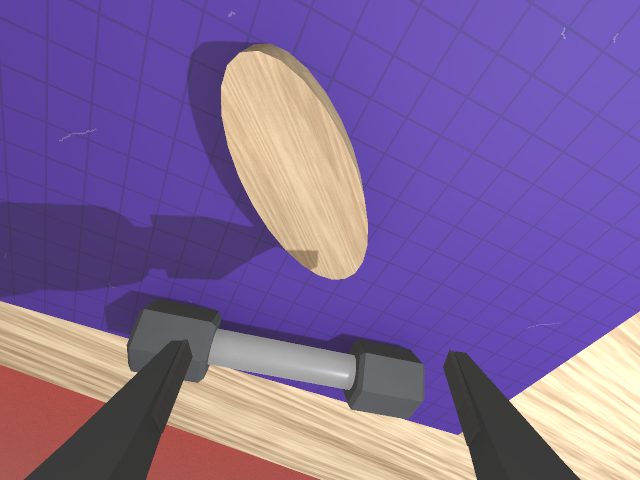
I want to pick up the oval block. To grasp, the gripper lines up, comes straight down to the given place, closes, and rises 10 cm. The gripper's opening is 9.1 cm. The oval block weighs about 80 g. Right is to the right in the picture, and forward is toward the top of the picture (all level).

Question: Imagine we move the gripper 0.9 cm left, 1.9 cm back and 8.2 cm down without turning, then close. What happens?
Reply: It slips out as the fingers close.
